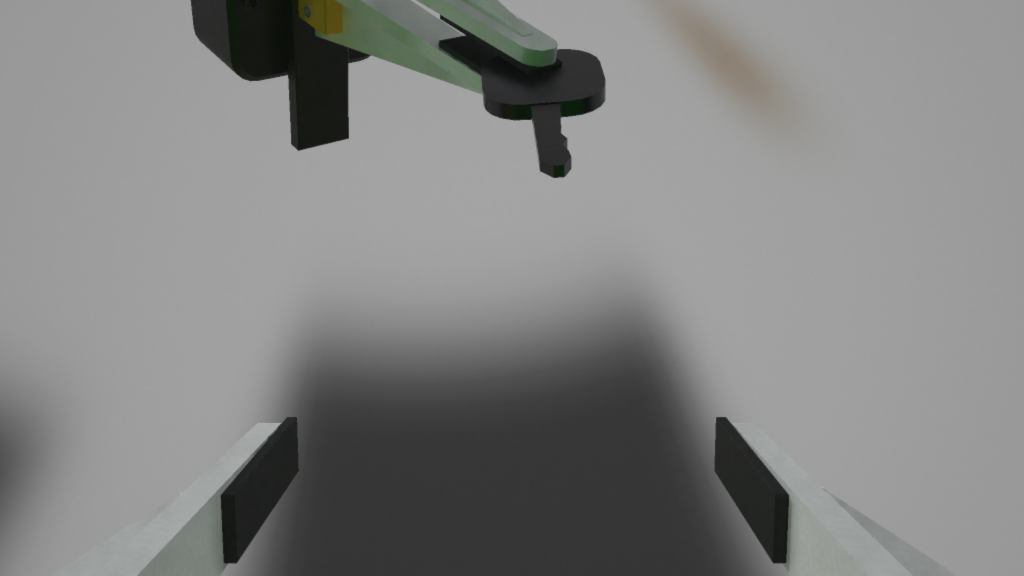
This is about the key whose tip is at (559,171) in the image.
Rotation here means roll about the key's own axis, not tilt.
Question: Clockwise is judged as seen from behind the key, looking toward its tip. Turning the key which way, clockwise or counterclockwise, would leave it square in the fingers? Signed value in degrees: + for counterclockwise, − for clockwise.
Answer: +9
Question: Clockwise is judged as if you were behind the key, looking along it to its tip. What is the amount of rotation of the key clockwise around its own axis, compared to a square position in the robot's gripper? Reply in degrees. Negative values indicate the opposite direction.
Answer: +9
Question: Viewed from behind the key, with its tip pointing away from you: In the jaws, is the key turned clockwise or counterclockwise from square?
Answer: clockwise
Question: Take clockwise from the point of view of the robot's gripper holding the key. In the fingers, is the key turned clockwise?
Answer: yes
